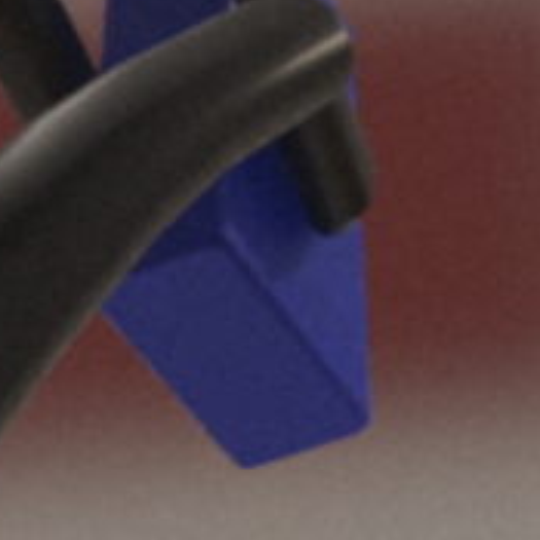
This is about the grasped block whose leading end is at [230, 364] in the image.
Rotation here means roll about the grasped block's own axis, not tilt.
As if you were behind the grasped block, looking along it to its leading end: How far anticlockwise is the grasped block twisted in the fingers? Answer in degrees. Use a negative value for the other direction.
-6
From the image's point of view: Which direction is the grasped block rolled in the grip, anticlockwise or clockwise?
Anticlockwise
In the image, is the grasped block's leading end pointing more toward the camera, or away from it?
Toward
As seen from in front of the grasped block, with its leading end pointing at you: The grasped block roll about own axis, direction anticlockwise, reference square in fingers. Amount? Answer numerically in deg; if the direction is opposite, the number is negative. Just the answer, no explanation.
6
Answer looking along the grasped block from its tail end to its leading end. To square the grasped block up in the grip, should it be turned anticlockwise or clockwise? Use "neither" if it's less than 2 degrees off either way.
Anticlockwise
